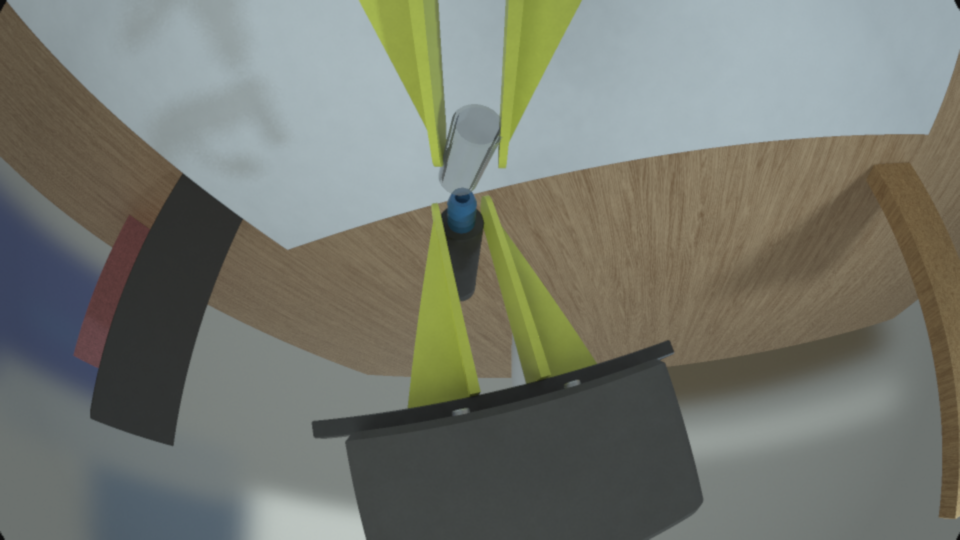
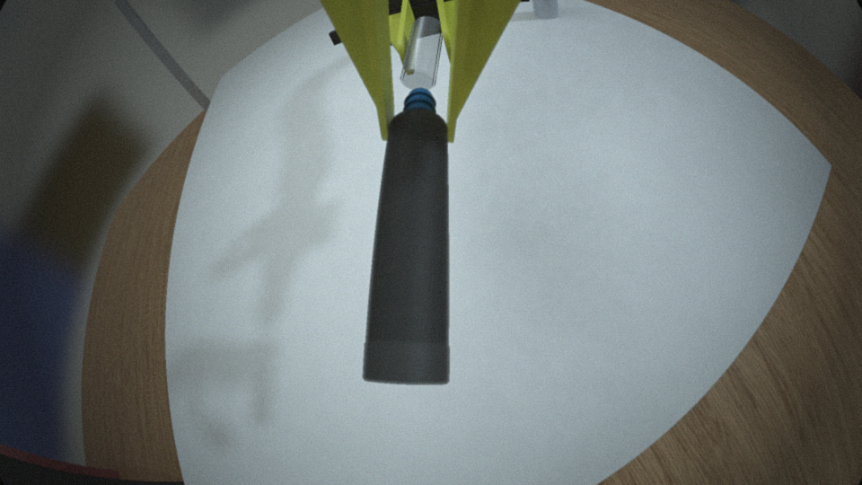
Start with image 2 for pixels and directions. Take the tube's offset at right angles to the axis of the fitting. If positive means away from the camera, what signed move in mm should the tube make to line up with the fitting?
-1 mm
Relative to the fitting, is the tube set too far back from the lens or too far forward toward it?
Too far back from the lens, 1 mm.
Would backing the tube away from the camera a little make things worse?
Yes
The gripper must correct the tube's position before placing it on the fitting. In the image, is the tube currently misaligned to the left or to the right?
To the left
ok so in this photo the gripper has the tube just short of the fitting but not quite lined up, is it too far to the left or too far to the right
too far to the left
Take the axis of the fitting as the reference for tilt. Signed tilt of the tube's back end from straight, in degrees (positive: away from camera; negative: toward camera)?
-16.1°
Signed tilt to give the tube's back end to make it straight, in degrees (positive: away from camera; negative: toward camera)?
+16.1°
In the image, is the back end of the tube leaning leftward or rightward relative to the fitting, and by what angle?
Rightward, 4.1°
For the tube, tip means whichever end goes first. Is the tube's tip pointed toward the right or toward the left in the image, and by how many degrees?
Toward the left, 4.1°
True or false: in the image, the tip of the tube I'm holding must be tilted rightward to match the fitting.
True
